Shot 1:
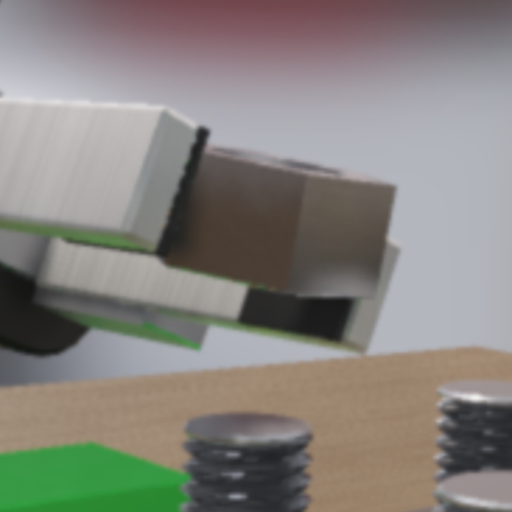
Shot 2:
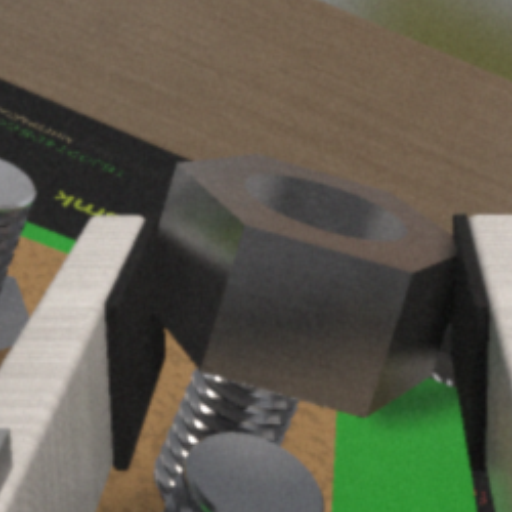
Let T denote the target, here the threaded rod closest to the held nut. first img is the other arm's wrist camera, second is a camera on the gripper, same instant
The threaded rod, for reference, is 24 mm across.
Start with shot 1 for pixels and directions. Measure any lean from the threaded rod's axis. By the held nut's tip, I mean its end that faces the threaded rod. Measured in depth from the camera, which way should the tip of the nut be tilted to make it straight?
Toward the camera

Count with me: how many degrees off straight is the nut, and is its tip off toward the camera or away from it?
2 degrees, away from the camera.

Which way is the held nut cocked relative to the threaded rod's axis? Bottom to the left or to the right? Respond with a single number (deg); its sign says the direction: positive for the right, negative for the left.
-9

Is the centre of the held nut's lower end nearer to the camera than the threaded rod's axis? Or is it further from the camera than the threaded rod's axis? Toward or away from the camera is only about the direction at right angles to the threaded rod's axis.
further

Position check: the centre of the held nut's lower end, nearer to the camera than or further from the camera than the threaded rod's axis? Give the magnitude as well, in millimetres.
6.9 mm further
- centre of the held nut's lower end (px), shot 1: [258, 273]
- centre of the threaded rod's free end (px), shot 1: [248, 424]
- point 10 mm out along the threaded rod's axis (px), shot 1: [249, 369]
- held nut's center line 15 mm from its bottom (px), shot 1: [273, 191]
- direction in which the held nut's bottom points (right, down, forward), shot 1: [-0.19, 0.96, 0.19]
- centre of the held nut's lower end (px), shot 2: [285, 337]
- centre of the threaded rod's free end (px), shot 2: [257, 480]
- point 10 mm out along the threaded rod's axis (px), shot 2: [281, 427]
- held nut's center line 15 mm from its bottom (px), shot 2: [315, 241]
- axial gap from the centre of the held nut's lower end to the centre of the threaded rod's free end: 26.6 mm
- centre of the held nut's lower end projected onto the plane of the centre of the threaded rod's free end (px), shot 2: [220, 485]
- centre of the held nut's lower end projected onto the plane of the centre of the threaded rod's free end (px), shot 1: [255, 417]
